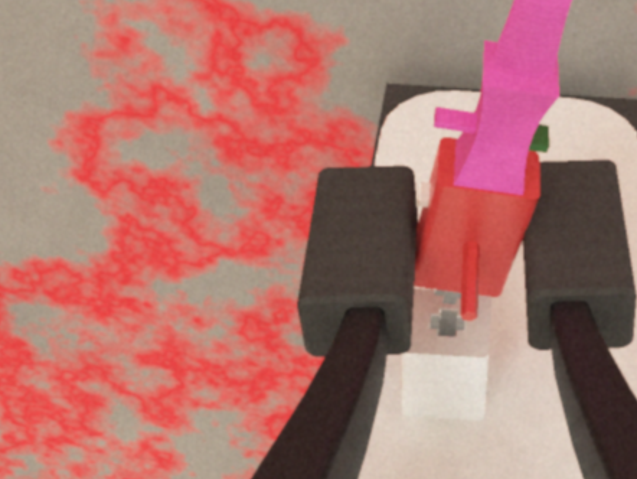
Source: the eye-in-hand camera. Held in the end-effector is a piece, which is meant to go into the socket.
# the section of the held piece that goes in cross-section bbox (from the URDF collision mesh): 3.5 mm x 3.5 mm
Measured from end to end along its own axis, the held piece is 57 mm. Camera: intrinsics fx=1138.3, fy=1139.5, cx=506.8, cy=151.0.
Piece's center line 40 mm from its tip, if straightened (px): (458, 0)
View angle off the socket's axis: 41.3°

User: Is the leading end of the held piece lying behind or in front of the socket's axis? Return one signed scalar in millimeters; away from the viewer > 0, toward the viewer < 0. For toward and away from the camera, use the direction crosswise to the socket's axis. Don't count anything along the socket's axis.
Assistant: 1.4

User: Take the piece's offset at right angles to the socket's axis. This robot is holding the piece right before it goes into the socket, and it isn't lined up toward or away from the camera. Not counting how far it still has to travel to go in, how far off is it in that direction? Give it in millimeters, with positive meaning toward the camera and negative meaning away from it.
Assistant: -1.4 mm
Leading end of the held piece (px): (449, 291)
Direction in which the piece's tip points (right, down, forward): [-0.22, 0.64, 0.73]

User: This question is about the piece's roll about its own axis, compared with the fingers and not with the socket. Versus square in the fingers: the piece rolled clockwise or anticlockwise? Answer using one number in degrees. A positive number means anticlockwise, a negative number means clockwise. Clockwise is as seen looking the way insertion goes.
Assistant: -2.0
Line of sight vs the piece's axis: 35.1°
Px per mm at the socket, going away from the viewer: 6.5
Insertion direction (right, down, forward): [-0.05, 0.76, 0.64]
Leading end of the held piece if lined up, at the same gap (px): (448, 300)
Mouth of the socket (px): (447, 322)
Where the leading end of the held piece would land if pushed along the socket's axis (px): (448, 313)

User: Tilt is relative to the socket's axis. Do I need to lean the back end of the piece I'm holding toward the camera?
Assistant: No.

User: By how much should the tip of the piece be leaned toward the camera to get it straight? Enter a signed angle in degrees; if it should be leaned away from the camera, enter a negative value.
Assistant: 8.7°

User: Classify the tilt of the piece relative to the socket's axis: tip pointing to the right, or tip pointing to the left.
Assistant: Left

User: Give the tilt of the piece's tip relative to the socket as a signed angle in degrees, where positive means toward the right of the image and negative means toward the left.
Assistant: -9.2°
